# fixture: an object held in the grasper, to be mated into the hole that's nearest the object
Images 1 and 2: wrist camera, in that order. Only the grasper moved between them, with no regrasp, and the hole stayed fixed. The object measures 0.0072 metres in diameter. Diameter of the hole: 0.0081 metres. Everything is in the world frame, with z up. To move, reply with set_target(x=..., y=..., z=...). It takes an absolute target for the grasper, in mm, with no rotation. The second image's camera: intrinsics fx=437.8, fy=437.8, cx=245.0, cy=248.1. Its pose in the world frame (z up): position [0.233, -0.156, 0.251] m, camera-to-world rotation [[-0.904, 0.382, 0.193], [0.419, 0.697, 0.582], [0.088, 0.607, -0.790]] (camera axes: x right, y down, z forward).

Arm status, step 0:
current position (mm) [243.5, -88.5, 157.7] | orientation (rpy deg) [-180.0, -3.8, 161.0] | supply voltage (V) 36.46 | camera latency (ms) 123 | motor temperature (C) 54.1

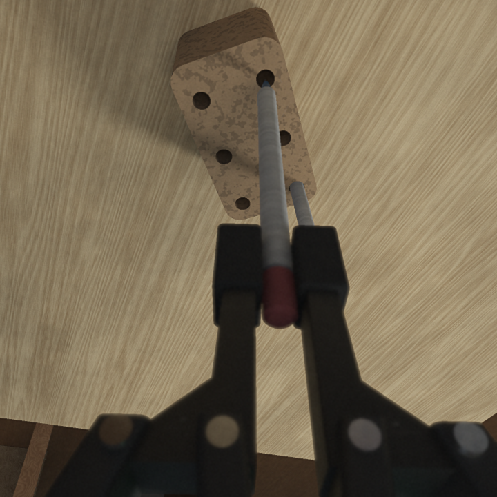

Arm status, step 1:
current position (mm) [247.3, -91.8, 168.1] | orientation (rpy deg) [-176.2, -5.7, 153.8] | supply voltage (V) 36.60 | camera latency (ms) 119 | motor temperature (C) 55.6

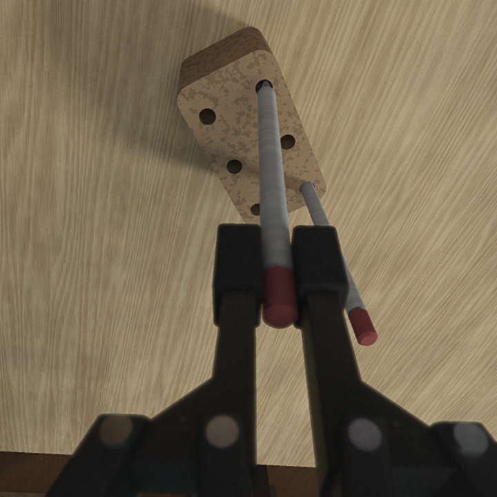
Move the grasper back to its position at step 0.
set_target(x=243.5, y=-88.5, z=157.7)
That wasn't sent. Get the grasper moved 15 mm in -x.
set_target(x=232.3, y=-91.8, z=168.1)
